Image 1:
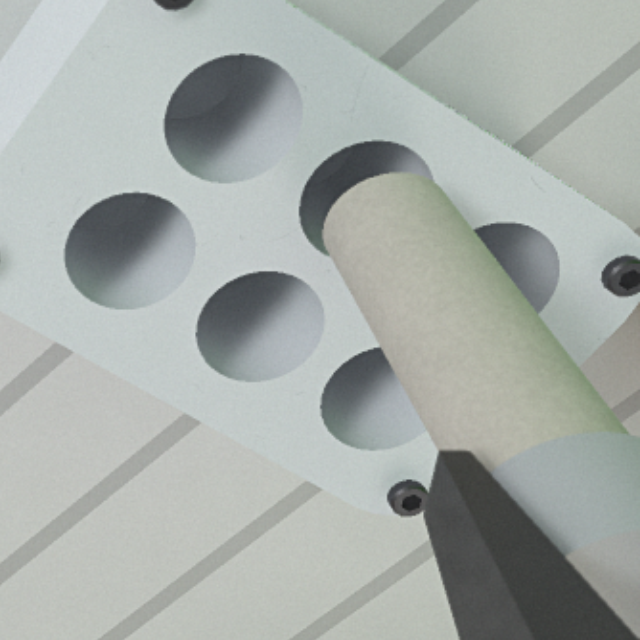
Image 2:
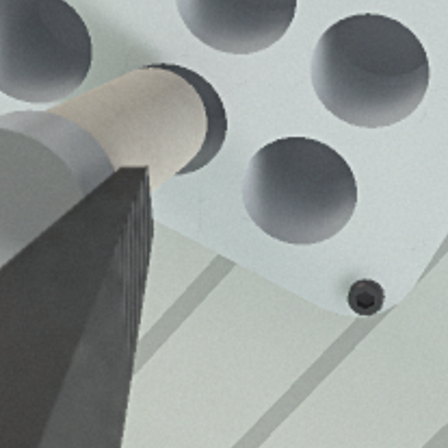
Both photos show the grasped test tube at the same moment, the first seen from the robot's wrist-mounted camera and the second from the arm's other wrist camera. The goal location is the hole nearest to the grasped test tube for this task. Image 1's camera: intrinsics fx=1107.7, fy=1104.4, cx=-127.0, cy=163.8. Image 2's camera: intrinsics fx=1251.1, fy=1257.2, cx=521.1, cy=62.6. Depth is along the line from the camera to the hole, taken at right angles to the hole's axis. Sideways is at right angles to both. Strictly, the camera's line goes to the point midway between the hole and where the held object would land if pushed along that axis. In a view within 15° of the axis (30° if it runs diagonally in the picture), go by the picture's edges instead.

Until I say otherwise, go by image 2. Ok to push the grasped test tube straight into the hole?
No. Tilt the grasped test tube's back end 10° toward the bottom of the picture, pivoting on its tip. Move the grasped test tube 1.0 mm to the right and 1.0 mm toward the bottom of the picture. Then push it straight in.
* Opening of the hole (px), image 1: (366, 202)
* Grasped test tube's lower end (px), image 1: (383, 219)
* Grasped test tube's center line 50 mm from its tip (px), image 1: (590, 536)
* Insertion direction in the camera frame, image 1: [0.01, -0.37, 0.93]
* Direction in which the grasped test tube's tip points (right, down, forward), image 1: [0.02, -0.52, 0.85]
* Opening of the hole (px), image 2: (167, 120)
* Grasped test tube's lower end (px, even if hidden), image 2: (154, 120)
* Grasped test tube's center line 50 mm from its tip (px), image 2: (20, 203)
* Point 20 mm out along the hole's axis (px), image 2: (126, 171)
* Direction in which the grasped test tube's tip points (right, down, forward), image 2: [-0.01, -0.13, 0.99]
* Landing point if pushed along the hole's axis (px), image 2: (160, 113)
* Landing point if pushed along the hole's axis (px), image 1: (373, 210)
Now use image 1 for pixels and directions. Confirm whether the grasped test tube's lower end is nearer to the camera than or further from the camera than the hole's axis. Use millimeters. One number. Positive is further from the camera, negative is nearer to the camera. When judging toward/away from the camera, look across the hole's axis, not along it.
1.5
